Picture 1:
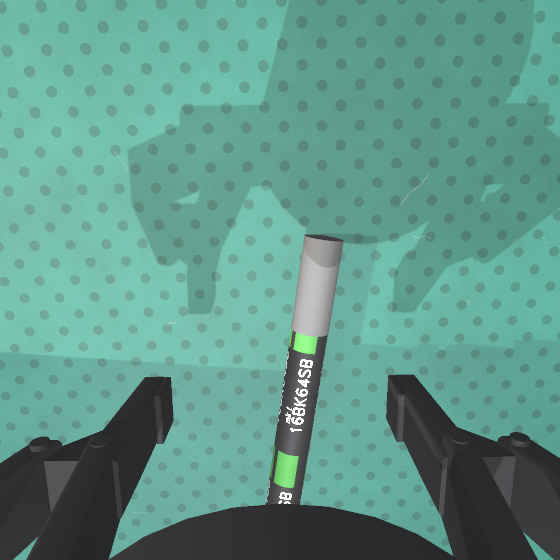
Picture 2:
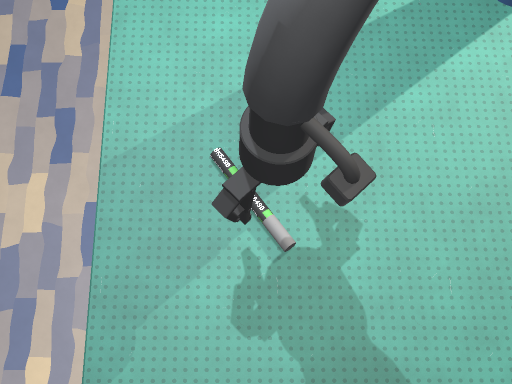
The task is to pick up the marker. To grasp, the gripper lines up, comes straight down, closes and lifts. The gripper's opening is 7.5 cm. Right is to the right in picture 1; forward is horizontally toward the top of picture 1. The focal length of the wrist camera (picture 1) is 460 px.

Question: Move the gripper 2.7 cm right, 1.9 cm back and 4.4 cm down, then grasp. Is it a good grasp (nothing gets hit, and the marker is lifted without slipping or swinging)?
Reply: Yes.

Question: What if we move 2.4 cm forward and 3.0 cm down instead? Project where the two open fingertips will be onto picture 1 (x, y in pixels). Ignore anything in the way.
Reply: (186, 308) and (372, 306)

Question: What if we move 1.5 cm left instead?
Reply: (129, 398) and (343, 396)

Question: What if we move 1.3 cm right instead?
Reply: (210, 398) and (424, 396)

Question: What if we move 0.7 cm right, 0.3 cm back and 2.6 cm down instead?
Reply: (205, 374) and (389, 373)
